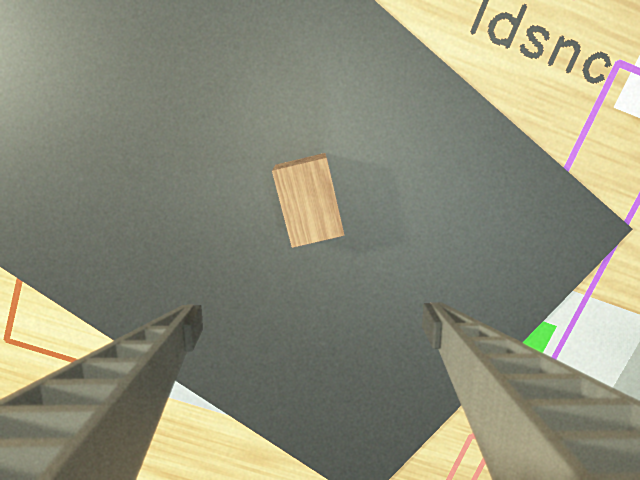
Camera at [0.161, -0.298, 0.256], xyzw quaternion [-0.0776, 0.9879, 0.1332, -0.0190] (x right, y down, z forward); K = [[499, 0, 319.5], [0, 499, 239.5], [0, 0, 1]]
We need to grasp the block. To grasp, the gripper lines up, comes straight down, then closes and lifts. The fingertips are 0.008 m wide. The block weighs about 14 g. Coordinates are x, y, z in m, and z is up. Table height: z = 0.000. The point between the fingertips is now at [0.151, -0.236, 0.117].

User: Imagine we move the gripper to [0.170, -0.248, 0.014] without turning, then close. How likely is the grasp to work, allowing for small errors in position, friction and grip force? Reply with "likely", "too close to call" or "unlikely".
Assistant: likely

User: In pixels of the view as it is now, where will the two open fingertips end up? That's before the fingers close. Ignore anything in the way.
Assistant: [210, 202] and [344, 202]

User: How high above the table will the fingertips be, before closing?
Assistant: 0.014 m
